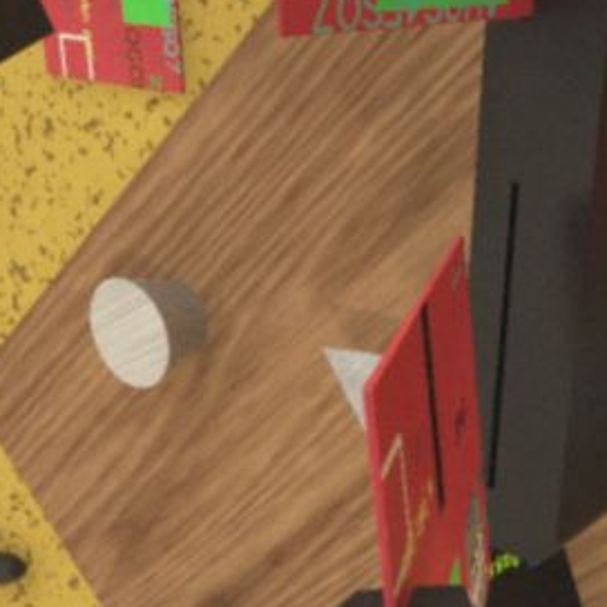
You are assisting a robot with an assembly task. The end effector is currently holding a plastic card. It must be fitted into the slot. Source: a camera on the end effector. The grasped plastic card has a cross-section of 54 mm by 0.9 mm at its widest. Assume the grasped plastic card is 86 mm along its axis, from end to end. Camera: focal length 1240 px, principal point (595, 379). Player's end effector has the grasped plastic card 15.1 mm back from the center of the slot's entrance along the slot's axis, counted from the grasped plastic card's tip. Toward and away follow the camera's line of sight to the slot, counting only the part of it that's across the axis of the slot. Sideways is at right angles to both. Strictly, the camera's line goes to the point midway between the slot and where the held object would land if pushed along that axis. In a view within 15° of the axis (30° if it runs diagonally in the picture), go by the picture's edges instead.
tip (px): (474, 406)
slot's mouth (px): (500, 344)
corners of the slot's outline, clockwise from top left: (509, 189), (516, 191), (493, 485), (486, 483)
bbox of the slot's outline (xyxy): [486, 189, 516, 485]
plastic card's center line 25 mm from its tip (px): (460, 458)
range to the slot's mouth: 20.7 cm
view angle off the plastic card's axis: 17 deg
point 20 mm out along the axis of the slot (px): (426, 379)
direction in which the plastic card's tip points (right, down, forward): [-0.02, -0.26, 0.96]
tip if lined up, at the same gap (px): (445, 370)
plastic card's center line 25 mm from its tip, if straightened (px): (369, 460)
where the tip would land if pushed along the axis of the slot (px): (528, 378)
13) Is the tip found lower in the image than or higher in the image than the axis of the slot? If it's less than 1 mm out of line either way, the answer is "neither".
lower
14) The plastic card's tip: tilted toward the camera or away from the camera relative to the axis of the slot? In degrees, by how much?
30 deg away
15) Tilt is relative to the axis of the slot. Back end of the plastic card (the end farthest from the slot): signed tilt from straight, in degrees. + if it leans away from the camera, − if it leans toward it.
-30°
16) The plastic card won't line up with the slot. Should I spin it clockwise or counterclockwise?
Spin it 11° clockwise.
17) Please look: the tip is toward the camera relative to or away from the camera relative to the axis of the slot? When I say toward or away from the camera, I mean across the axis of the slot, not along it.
toward
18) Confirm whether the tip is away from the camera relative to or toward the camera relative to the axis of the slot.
toward
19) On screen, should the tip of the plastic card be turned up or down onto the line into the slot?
down
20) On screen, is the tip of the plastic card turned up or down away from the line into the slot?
up
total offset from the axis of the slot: 0.0074 m
